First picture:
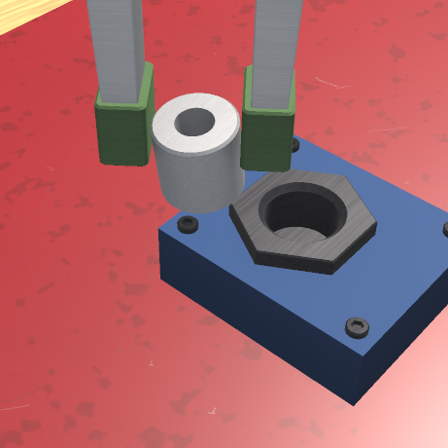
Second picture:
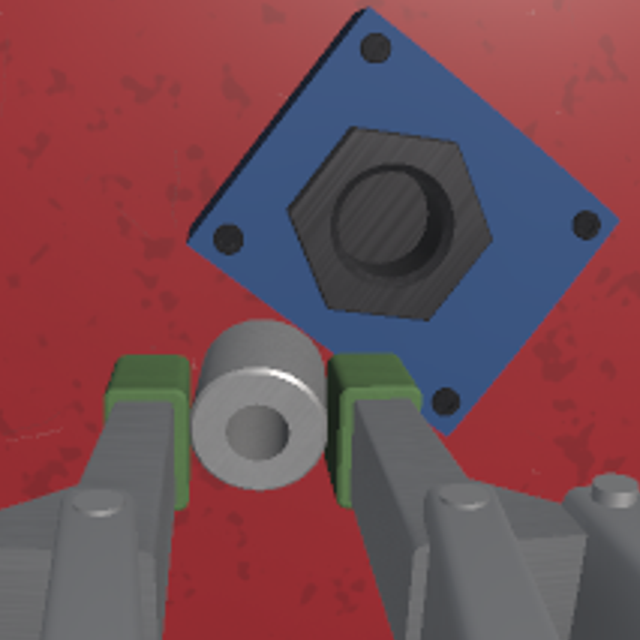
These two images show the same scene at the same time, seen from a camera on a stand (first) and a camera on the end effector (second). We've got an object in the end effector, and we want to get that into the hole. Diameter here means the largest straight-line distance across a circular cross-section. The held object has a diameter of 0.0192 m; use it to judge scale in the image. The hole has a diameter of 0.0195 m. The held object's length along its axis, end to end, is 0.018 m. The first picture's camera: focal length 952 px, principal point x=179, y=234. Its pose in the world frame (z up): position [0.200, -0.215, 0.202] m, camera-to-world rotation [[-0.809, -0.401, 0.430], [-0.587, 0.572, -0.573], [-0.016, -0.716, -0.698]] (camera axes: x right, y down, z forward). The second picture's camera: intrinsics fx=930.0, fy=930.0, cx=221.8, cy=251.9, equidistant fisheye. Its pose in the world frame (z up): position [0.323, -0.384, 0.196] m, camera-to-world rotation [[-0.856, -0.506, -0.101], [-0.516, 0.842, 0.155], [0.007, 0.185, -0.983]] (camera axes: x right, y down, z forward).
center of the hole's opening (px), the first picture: x=302, y=211
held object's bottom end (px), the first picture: x=202, y=181
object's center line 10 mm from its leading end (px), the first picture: x=198, y=150
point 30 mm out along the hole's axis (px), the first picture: x=311, y=117
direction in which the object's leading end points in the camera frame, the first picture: [0.11, 0.64, 0.76]
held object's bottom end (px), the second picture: x=262, y=377
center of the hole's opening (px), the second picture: x=393, y=226
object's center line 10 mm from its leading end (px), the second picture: x=260, y=405
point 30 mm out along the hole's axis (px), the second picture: x=430, y=259
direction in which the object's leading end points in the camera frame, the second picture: [0.08, -0.29, 0.95]
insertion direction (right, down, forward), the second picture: [-0.01, -0.19, 0.98]
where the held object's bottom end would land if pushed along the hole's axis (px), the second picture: x=256, y=332
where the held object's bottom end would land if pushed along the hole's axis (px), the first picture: x=202, y=260
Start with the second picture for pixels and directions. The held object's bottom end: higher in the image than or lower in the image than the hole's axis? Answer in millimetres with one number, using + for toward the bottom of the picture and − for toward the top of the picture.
19
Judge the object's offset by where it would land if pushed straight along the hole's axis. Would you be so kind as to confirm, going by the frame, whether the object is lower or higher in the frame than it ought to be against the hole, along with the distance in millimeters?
Lower, 19 mm
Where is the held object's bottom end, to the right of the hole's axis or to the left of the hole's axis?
left
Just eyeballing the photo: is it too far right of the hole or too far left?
It's too far left.
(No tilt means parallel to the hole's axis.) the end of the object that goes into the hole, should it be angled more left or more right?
left
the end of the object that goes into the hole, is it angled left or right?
right
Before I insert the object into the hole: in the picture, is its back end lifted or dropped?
Dropped
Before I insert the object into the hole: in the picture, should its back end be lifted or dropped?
Lifted
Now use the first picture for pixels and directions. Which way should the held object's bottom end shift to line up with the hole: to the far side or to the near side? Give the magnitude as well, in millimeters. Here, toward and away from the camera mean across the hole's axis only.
far side, 20 mm
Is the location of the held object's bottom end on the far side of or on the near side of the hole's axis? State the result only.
near side
